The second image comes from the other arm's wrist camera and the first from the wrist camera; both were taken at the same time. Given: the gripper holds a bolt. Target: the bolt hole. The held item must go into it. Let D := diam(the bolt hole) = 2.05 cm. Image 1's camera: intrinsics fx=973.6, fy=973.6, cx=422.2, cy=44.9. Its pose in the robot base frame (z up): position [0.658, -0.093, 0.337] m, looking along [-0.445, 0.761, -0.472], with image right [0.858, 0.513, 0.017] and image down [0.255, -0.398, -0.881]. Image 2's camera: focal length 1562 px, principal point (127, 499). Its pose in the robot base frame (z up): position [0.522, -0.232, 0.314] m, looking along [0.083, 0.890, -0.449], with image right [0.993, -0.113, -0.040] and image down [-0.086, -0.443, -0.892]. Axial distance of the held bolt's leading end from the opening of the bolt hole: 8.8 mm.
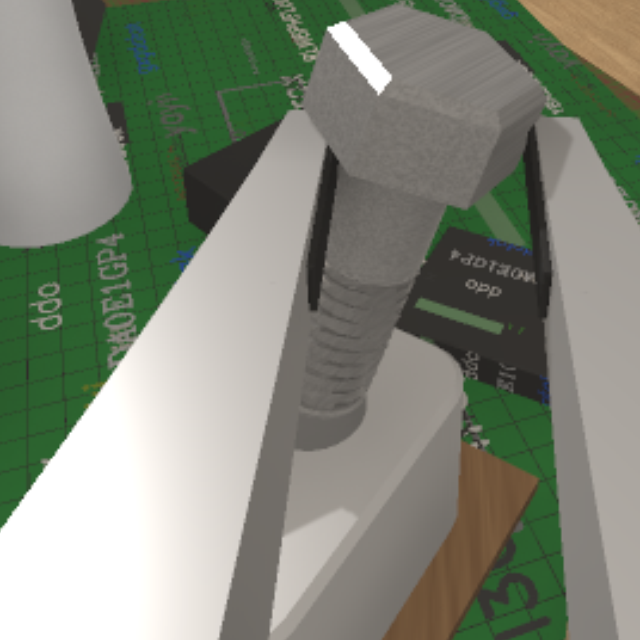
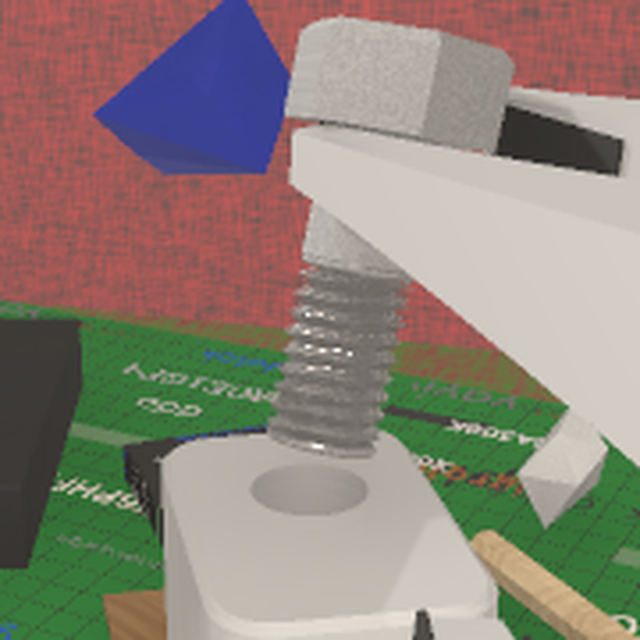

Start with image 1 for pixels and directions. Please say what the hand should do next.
Swing the bolt's back end 18.6° left, pivoting on its tip. Move the bolt 0.6 mm left and 1.8 mm farther from the camera. Then push it straight in.

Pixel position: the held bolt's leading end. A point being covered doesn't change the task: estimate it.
(314, 378)

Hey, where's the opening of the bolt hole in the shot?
(312, 404)

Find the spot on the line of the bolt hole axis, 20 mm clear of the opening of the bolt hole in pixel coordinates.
(308, 324)

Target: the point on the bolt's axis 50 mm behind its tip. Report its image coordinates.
(403, 153)

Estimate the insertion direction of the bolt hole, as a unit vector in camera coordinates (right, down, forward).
[-0.02, 0.88, 0.47]

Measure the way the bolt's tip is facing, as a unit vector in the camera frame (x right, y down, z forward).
[-0.33, 0.86, 0.40]

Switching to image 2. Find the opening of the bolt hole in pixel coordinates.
(309, 489)

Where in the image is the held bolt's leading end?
(320, 445)

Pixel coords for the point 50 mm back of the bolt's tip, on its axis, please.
(382, 152)

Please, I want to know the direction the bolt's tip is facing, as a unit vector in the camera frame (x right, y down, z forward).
[-0.18, 0.96, 0.22]

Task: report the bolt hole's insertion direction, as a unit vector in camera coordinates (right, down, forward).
[0.04, 0.89, 0.45]

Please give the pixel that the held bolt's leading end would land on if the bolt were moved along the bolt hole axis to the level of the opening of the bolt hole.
(319, 490)

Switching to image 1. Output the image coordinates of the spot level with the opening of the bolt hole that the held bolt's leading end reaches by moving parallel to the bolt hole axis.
(315, 412)
